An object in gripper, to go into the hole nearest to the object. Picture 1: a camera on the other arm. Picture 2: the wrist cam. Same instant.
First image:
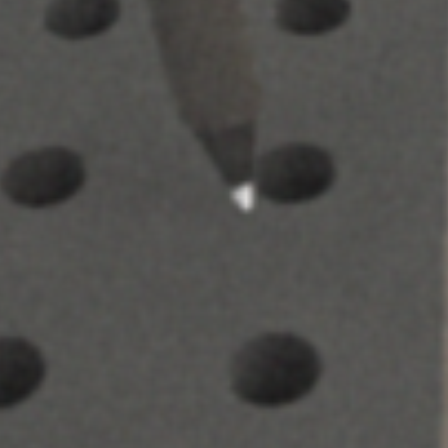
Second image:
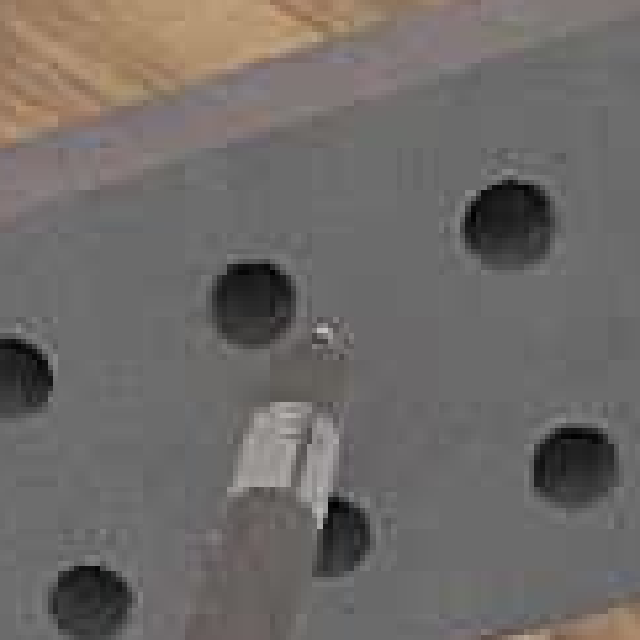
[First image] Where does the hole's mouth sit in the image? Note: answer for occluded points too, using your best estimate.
(294, 172)

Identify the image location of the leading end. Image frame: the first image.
(245, 206)

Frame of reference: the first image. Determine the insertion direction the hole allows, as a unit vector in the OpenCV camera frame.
[0.01, 0.57, 0.82]

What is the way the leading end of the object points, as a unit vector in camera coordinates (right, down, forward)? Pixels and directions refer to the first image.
[0.08, 0.68, 0.73]

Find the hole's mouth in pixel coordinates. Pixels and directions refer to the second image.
(253, 305)

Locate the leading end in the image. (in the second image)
(321, 331)

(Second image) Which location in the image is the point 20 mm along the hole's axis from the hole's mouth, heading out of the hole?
(251, 357)

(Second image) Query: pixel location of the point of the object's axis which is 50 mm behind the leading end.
(265, 542)

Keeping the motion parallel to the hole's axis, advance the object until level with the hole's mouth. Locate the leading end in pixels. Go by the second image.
(321, 329)

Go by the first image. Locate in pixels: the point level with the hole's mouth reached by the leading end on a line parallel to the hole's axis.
(247, 213)

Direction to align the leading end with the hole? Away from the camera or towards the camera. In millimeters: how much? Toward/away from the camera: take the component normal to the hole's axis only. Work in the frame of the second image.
Towards, 3.0 mm

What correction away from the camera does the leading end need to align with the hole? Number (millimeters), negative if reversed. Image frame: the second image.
-3.0

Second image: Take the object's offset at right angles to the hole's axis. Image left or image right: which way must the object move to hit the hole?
Image left

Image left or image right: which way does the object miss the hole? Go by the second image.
Image right

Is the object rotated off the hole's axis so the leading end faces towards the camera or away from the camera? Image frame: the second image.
Towards

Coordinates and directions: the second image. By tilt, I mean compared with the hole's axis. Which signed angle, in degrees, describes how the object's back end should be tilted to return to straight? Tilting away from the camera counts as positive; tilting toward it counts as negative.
-6°

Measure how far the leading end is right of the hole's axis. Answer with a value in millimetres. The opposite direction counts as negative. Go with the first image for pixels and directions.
-6.2
